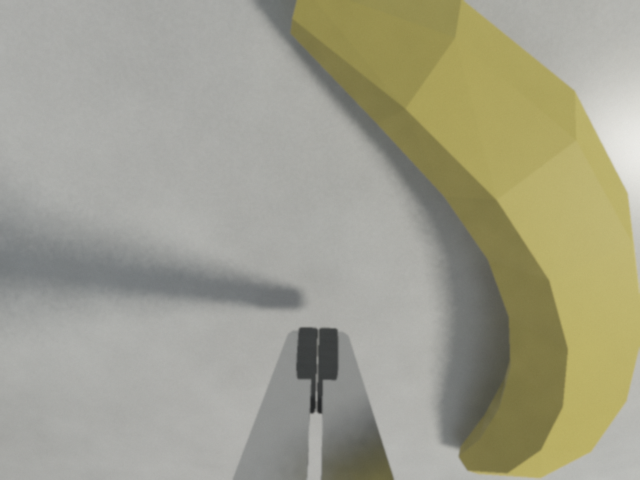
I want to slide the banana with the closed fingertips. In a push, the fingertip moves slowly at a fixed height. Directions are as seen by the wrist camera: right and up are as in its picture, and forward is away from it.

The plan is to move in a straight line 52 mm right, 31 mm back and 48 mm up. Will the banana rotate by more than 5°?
Yes.

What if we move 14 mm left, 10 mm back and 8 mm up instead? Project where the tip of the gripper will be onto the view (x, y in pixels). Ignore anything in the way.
(262, 317)

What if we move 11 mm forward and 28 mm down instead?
(318, 415)
